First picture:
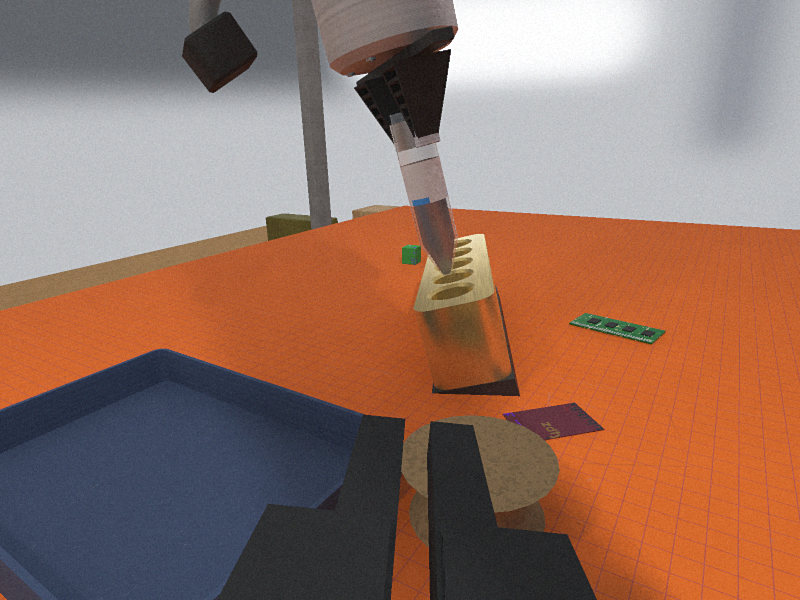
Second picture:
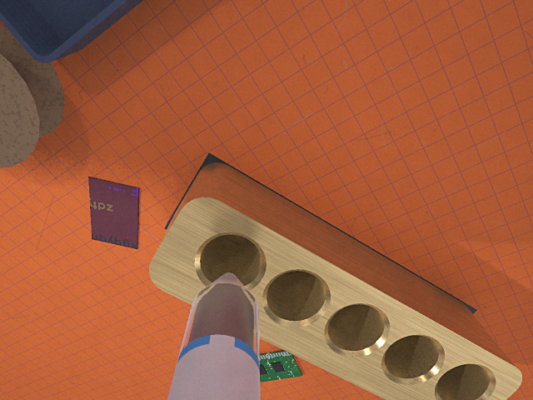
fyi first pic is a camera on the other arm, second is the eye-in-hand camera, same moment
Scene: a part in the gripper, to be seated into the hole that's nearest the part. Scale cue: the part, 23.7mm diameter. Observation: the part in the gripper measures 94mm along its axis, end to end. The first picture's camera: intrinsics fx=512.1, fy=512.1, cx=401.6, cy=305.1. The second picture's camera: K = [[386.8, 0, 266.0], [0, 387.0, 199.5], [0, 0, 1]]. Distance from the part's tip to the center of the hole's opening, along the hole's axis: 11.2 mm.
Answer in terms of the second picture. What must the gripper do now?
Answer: It's lined up and straight, so guide it straight in.
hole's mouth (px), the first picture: x=451, y=290
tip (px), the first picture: x=447, y=274
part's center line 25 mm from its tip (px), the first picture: x=437, y=236
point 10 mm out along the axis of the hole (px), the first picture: x=447, y=276
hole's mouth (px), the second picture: x=230, y=264
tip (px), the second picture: x=228, y=279
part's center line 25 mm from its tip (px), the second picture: x=224, y=318
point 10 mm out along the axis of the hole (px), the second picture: x=229, y=277
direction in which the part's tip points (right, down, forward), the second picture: [-0.03, -0.35, 0.94]
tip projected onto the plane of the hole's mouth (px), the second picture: x=230, y=264
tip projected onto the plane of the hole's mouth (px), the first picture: x=451, y=290
